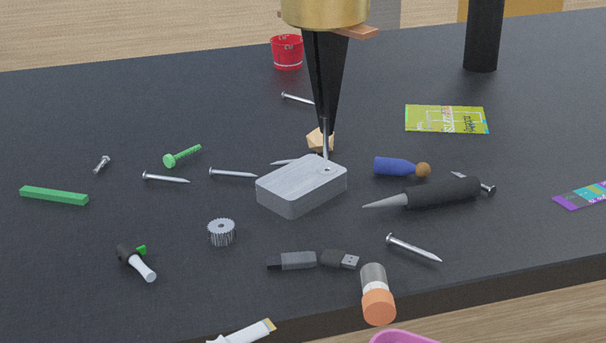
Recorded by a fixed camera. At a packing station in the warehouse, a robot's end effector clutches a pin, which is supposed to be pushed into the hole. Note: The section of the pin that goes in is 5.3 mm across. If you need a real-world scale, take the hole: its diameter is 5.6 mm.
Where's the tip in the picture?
[326, 162]

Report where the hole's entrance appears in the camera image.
[327, 169]

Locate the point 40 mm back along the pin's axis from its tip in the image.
[325, 124]

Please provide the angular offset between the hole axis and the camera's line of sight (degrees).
60.3°

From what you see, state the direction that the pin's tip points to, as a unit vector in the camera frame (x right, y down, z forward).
[0.03, 0.87, 0.50]

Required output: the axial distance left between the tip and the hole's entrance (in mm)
5.9 mm

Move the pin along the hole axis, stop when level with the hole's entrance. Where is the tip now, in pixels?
[326, 167]

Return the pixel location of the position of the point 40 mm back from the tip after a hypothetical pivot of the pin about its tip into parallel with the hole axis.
[325, 124]

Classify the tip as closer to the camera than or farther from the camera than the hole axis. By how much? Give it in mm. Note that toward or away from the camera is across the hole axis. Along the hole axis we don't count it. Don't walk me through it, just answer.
farther, 3.6 mm

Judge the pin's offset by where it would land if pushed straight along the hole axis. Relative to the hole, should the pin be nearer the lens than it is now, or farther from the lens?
Nearer
